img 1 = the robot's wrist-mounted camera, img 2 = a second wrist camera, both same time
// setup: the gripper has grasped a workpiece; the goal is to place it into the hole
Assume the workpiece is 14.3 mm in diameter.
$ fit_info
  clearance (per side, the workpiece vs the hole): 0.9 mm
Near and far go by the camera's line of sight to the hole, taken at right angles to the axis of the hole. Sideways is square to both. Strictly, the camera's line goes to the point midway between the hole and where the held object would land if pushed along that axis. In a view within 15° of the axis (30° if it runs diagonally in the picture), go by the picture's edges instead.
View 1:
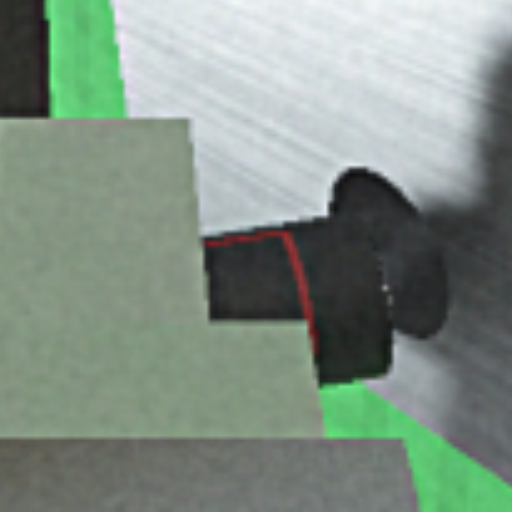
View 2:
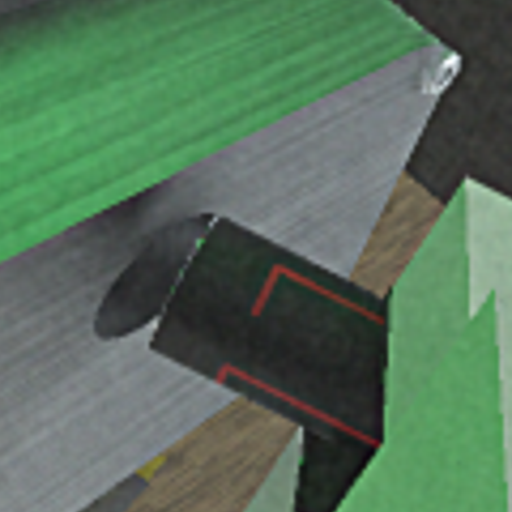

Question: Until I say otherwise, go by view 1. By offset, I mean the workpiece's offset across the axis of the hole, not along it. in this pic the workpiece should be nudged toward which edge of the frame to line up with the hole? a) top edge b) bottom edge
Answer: a
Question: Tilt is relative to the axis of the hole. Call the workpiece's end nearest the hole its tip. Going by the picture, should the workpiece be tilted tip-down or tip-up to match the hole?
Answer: tip-up
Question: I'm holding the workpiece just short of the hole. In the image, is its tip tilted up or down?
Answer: Down
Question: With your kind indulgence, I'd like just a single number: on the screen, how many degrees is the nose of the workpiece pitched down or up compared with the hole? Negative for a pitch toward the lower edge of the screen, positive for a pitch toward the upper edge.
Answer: -16°
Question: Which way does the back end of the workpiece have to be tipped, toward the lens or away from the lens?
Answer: Toward the lens
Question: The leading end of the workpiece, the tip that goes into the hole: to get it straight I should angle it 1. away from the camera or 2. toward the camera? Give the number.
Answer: 1
